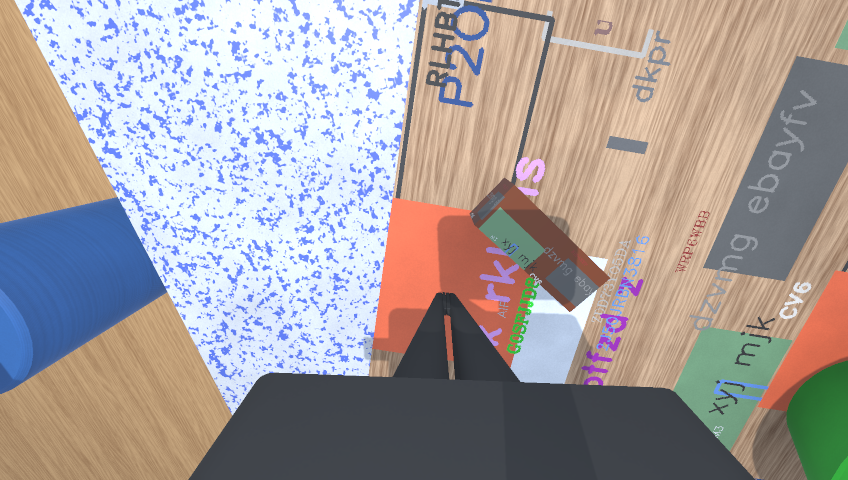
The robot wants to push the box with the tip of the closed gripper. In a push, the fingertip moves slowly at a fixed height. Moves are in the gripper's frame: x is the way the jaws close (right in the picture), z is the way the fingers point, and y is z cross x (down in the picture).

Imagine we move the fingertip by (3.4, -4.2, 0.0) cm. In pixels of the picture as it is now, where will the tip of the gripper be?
(521, 219)

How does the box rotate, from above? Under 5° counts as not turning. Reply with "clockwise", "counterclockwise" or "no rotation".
clockwise
